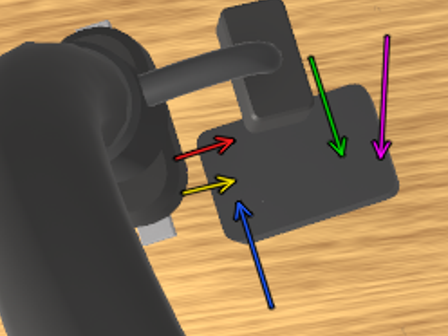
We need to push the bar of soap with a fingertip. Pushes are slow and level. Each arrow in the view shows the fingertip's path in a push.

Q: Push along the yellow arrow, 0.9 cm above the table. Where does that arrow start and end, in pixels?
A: From (183, 193) to (233, 181)

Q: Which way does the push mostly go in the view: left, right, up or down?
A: right

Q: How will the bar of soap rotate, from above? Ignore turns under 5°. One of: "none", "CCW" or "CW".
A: none
